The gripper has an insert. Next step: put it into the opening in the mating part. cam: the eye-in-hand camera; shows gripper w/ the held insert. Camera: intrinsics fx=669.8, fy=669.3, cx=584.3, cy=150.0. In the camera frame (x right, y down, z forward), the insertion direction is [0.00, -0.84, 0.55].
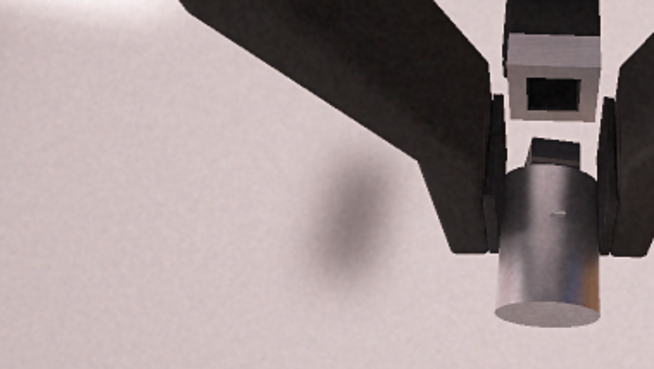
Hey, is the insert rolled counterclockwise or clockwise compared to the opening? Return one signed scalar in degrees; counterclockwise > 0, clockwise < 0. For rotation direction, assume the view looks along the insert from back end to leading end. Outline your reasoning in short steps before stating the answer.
Across its leading end, its midline runs from (529, 149) to (574, 154)
Matched to the opening, that would run from (529, 151) to (574, 152)
So it's rolled about 10° clockwise
Answer: -10

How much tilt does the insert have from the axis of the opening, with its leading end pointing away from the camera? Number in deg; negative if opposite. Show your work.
If it were straight, the insert would be seen about 57° from end-on
It's seen about 57° from end-on
Its back end leans 57 - 57 = 0°
Answer: 0

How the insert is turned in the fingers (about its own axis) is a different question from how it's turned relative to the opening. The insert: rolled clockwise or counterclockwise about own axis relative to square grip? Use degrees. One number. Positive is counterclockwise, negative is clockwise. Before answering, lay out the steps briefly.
Across its leading end, its midline runs from (529, 149) to (574, 154)
Square in the fingers, that would run from (529, 151) to (574, 152)
So it's rolled about 10° clockwise
Answer: -10

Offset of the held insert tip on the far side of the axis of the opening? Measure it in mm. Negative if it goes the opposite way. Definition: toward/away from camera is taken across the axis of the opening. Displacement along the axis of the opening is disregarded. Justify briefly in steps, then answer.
Leading end at (552, 152), opening at (553, 95)
Gap along the axis ≈ 11.4 mm
Pushed straight in, it lands at (553, 101)
Its miss has a component of 6.1 px away from the camera
Scale that way ≈ 3.29 px/mm
Offset = 6.1 / 3.29 = 1.9 mm
Answer: +1.9

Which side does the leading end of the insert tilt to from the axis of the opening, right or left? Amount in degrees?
0°

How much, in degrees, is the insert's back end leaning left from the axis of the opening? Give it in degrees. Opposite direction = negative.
0
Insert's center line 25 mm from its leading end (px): (548, 285)
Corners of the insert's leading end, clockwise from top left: (533, 136), (579, 142), (569, 166), (526, 161)
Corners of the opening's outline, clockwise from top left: (528, 78), (578, 80), (576, 110), (529, 108)
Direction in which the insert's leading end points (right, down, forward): [0.00, -0.84, 0.55]
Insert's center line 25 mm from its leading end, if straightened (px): (548, 285)
